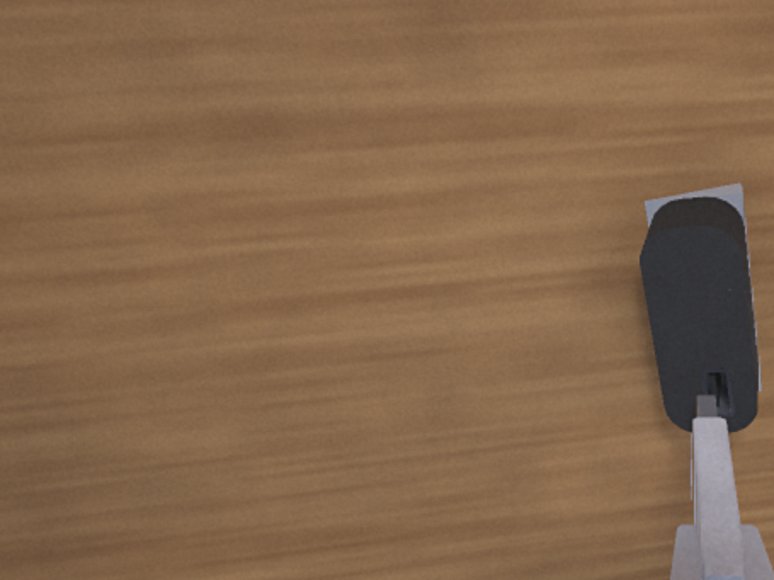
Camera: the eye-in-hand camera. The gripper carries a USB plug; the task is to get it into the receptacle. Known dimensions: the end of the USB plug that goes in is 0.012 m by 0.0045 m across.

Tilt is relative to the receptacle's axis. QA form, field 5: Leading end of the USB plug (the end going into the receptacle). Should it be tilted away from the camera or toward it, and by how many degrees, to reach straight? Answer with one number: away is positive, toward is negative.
-4.2°

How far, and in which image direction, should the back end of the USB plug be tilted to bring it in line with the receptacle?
7.1° to the left

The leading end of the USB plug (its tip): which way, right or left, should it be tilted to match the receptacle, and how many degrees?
Right, 7.1°

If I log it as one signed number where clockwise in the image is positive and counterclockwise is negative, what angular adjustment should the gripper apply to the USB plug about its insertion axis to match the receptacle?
-8.4°

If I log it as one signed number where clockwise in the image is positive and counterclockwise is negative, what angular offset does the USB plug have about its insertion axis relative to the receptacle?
8.4°

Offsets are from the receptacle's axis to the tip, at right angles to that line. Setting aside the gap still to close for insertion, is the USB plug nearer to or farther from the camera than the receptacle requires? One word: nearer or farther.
farther

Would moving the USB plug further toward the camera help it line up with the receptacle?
Yes

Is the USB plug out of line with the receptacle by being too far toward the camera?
No

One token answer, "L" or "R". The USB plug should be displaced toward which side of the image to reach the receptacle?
R
